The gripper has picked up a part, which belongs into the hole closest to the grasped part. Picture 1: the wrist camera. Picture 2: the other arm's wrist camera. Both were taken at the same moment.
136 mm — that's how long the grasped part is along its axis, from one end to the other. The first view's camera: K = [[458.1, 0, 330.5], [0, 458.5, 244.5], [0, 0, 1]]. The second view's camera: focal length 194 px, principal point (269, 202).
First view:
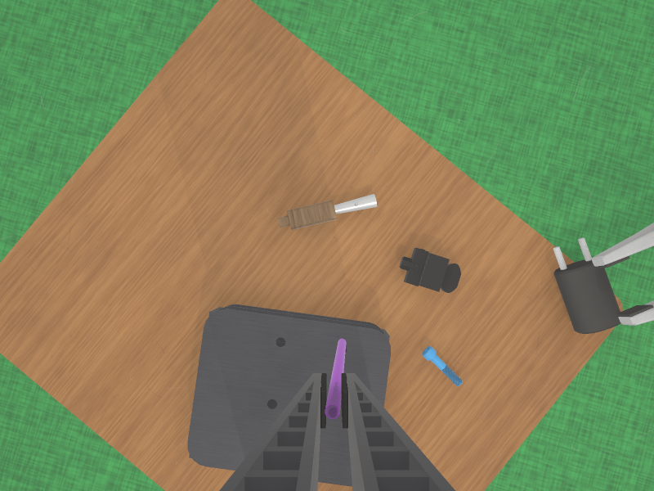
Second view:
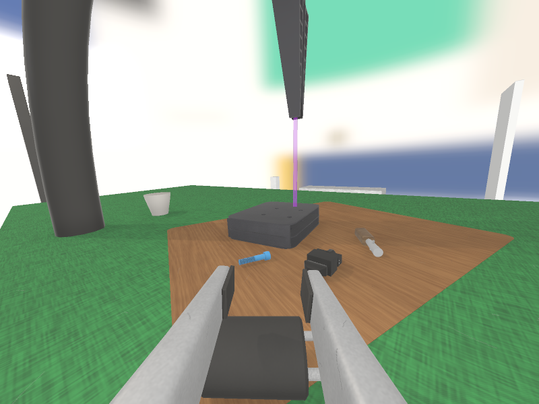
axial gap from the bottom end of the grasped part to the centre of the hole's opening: 15.0 mm
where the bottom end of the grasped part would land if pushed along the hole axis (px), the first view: (341, 338)
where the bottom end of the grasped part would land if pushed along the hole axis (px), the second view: (295, 217)
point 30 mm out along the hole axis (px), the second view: (288, 195)
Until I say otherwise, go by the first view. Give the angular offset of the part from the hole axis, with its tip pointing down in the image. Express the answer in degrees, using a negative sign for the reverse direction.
1
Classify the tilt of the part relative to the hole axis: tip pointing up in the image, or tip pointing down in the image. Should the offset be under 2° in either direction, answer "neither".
neither
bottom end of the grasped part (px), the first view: (342, 342)
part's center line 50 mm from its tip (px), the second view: (295, 168)
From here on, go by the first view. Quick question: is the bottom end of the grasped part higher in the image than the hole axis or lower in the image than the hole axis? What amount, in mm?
higher, 8.3 mm
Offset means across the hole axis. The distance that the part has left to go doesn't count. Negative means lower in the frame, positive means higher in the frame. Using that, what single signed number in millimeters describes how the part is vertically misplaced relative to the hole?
+8.3 mm
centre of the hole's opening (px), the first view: (341, 350)
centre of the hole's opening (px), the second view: (289, 217)
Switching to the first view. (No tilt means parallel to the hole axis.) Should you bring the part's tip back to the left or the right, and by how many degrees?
The left, 3°
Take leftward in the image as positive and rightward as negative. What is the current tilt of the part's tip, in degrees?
-3°
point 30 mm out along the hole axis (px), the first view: (343, 361)
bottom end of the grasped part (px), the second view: (295, 206)
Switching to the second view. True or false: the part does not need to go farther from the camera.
False
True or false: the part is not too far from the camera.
True
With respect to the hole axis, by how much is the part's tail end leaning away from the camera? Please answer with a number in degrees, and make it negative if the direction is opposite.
2
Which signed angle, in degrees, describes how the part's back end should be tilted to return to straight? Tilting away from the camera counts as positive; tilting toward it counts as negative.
-2°
